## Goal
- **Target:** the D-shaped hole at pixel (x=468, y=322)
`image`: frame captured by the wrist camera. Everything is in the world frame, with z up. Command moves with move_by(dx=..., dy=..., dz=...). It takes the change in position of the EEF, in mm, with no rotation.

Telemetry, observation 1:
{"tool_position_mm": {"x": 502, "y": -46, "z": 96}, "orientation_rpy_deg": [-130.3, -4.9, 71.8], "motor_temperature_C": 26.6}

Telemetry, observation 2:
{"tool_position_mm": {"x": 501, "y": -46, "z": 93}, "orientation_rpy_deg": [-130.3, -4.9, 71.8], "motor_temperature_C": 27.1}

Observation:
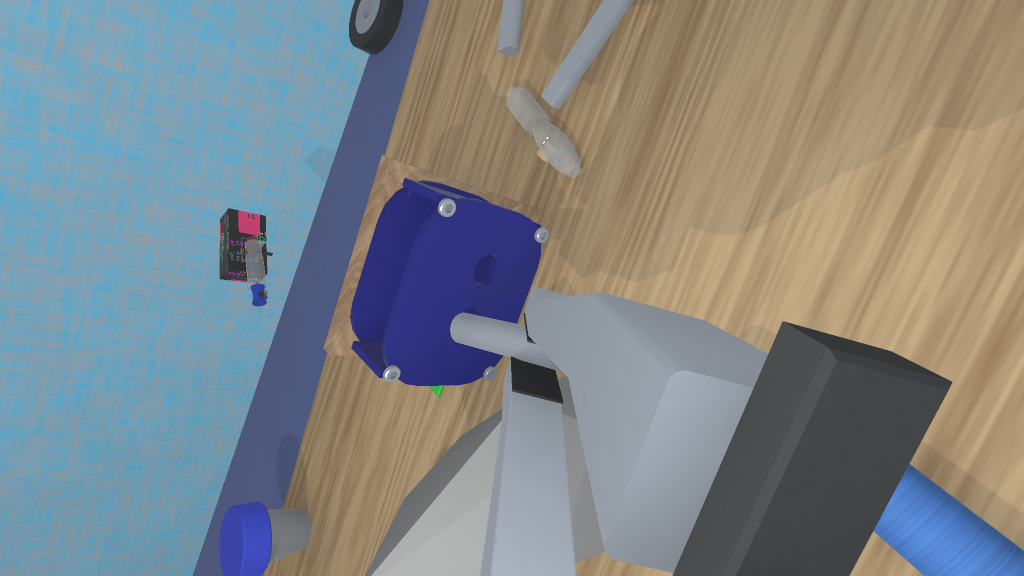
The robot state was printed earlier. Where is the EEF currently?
{"x": 501, "y": -46, "z": 93}
